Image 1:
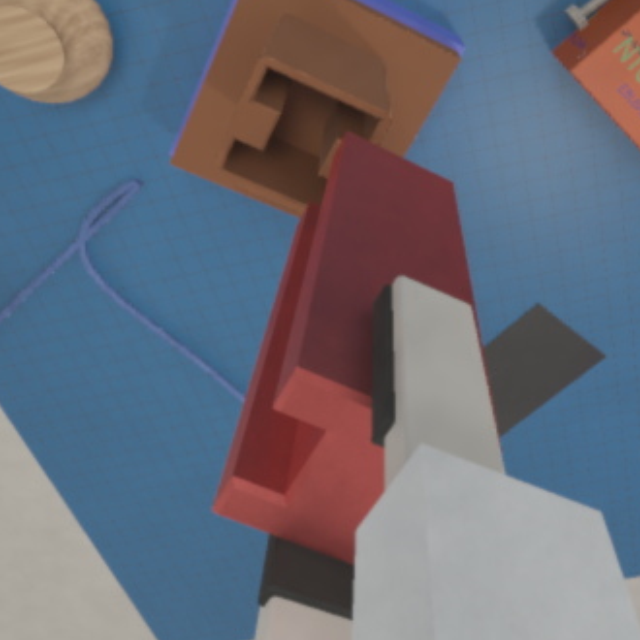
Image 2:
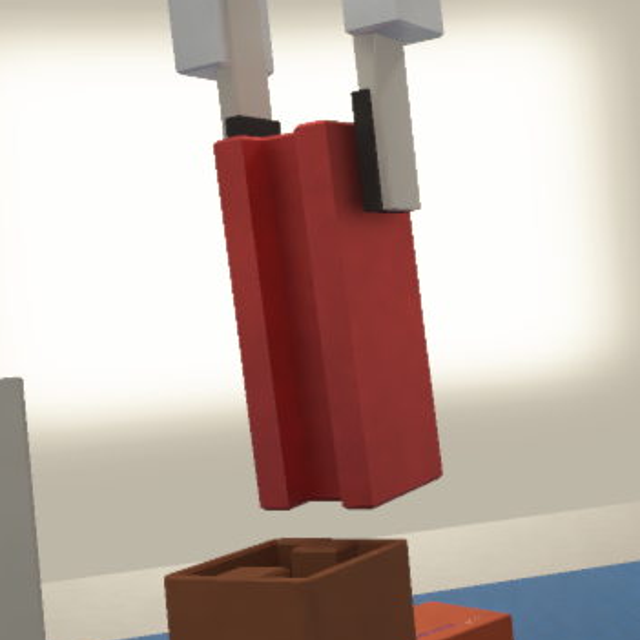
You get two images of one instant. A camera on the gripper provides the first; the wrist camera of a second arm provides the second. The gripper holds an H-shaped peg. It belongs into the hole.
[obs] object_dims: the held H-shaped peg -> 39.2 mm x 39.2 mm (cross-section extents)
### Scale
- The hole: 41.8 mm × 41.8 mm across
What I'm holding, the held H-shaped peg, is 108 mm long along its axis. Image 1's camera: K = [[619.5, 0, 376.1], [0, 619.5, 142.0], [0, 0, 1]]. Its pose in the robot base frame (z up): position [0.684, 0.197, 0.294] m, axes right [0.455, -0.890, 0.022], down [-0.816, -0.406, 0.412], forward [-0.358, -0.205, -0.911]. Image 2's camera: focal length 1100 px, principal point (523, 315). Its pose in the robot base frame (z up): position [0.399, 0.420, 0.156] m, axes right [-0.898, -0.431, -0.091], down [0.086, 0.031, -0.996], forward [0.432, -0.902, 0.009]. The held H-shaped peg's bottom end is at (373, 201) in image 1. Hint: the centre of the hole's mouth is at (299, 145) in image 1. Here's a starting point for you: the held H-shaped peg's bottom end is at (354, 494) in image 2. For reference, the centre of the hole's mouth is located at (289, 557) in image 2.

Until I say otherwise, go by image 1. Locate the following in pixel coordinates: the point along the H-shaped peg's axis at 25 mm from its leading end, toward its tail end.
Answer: (370, 240)

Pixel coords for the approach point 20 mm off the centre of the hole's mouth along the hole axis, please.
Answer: (293, 172)

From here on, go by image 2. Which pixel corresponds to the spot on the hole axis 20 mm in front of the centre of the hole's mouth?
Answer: (283, 484)

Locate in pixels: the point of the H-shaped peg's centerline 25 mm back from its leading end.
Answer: (344, 412)

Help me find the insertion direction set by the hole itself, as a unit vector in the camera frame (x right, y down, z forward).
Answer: [0.09, 1.00, -0.01]

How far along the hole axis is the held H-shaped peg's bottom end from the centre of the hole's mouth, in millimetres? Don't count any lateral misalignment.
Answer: 12.0 mm

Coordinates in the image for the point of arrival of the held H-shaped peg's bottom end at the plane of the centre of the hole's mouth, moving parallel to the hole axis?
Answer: (358, 534)

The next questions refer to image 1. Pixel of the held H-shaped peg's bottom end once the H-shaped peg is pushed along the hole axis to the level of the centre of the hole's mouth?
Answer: (373, 185)

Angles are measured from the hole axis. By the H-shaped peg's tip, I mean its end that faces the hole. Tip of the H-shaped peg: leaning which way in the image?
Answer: Right

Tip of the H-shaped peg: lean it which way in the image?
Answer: Left

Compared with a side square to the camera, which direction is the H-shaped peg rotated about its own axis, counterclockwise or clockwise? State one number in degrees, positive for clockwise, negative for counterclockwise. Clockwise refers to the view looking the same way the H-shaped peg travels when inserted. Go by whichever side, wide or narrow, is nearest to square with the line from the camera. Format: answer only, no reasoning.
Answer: 23

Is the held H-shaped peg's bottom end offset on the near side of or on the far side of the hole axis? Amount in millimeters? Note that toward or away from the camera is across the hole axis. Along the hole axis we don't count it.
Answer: 13.2 mm to the far side

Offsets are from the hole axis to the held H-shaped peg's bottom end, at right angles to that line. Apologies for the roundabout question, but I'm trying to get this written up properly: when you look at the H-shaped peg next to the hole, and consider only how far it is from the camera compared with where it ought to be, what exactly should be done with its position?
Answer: Move it closer to the camera

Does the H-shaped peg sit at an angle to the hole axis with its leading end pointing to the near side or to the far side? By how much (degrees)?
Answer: 1 degree to the far side

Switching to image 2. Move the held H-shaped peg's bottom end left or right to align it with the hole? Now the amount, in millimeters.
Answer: 19.8 mm left

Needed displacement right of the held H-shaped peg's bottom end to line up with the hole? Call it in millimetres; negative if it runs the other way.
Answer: -19.8
